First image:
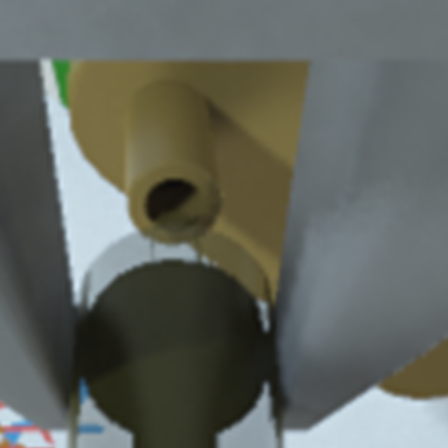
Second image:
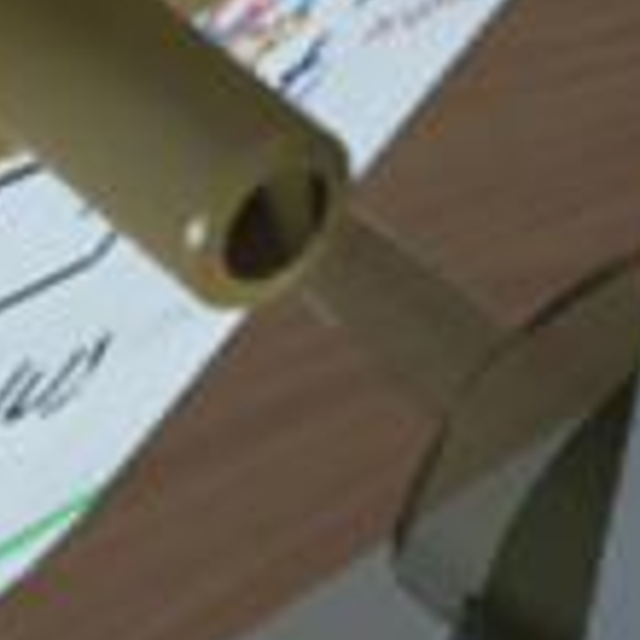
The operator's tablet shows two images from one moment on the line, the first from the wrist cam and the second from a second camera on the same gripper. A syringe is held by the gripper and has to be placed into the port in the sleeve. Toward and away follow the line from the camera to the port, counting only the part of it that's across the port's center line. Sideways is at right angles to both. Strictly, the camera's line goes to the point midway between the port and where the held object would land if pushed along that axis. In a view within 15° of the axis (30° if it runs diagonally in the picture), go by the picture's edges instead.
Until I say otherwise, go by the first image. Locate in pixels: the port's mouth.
x=174, y=205
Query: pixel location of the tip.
x=175, y=229
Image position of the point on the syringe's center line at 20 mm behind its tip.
x=175, y=351
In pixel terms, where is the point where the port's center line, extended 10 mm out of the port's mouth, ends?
x=178, y=252
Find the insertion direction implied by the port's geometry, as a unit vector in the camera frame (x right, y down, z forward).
[-0.04, -0.56, 0.83]
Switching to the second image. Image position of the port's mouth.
x=276, y=225
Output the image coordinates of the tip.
x=334, y=255
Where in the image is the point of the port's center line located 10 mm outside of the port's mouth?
x=427, y=349
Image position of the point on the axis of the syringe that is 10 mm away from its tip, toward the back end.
x=495, y=387
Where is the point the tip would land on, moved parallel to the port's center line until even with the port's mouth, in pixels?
x=298, y=226
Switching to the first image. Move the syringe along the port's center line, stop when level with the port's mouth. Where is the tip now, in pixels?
x=174, y=218
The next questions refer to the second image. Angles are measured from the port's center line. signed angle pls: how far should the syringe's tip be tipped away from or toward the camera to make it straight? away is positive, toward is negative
+6°
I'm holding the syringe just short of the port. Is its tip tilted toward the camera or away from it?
Toward the camera.
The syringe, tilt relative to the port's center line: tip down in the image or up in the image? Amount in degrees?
0 deg
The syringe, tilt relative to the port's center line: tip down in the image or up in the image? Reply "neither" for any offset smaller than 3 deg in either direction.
neither
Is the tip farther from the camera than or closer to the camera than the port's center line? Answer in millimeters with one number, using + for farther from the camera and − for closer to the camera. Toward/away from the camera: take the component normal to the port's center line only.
1.4
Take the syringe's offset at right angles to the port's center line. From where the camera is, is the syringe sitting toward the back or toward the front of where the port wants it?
back
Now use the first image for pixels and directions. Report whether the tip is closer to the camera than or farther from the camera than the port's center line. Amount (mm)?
1.5 mm farther
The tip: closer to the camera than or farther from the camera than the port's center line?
farther
